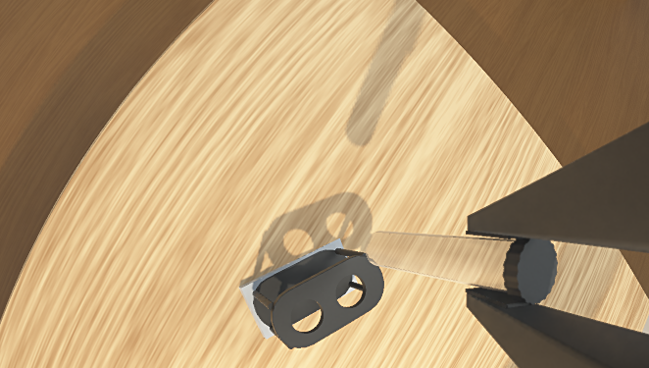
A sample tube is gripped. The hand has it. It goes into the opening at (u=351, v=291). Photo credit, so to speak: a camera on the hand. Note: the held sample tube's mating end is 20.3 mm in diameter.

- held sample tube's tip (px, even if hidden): (379, 248)
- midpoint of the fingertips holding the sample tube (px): (477, 260)
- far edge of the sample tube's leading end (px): (392, 252)
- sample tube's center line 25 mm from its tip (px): (404, 251)
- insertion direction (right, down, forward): [-0.52, -0.03, 0.85]
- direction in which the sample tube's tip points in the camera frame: [-0.52, -0.03, 0.85]
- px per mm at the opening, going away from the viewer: 1.3
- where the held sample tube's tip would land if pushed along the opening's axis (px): (350, 244)

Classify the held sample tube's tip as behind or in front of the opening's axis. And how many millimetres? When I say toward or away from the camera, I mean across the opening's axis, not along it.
9.6 mm in front

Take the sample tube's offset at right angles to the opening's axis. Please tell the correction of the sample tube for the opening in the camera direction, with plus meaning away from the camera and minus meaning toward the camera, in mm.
+9.6 mm
